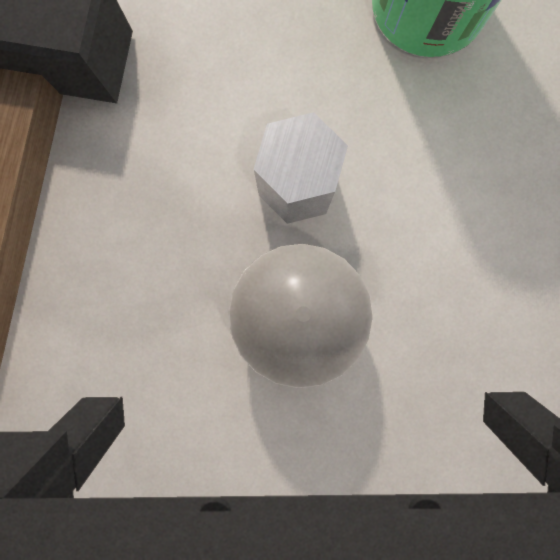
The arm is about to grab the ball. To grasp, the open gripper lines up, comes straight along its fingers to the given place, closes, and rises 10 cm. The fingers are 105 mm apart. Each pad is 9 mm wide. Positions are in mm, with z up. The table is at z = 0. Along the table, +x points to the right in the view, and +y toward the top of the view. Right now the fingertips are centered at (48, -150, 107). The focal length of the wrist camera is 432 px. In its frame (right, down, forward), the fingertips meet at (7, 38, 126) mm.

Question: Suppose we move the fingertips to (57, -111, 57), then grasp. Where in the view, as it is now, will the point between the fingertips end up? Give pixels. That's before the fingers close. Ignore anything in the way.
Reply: (319, 289)

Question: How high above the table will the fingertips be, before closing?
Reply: 57 mm

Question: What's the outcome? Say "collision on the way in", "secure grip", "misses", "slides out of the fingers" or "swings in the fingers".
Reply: slides out of the fingers

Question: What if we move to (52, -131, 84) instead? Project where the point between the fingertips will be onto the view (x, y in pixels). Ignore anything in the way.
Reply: (313, 341)

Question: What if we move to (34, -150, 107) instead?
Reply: (258, 408)

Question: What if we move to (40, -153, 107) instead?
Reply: (276, 421)

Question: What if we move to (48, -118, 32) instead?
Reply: (295, 308)
